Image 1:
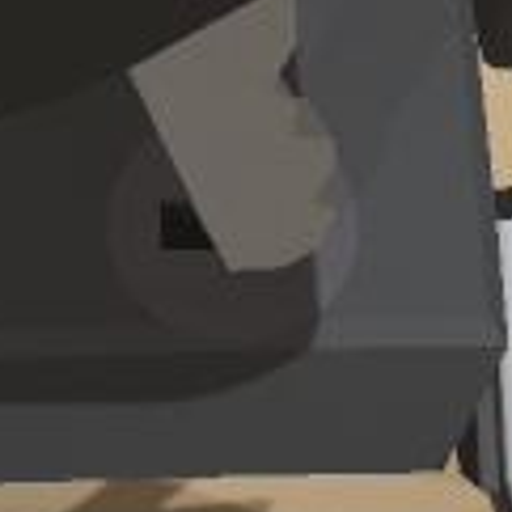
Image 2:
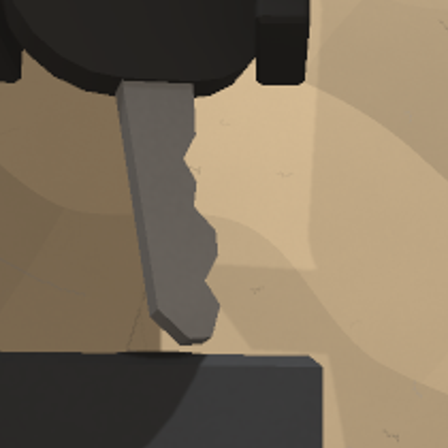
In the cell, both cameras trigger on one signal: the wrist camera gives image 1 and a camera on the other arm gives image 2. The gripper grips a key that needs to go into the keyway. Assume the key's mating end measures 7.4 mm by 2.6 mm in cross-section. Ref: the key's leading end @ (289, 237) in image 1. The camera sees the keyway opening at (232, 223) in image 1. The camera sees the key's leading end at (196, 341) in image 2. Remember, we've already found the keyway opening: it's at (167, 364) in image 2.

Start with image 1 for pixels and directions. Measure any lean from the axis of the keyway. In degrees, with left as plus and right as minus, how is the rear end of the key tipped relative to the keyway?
+10.9°
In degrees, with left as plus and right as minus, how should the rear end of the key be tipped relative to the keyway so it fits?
-10.9°
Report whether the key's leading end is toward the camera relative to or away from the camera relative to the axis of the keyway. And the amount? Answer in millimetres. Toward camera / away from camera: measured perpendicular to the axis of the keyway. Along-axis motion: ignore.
toward, 1 mm
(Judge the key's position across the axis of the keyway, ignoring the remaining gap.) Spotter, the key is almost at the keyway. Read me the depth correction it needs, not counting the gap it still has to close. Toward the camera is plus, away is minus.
-1 mm
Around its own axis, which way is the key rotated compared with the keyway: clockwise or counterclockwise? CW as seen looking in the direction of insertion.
counterclockwise
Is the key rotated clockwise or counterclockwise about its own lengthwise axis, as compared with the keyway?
counterclockwise
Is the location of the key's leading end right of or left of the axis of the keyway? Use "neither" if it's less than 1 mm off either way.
right
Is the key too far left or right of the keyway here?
right
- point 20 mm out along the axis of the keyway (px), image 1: (241, 42)
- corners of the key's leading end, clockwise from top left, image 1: (259, 228), (296, 207), (320, 246), (283, 267)
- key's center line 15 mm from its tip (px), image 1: (241, 108)
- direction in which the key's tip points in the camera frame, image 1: [0.27, 0.16, 0.95]
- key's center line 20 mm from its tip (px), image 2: (163, 142)
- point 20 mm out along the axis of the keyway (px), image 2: (174, 163)
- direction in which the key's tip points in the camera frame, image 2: [0.17, 0.97, -0.19]
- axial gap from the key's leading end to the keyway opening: 2 mm
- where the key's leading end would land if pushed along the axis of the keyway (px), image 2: (195, 361)
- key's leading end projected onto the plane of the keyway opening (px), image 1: (288, 251)
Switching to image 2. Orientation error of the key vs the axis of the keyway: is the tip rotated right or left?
right
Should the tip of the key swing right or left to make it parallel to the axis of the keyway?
left
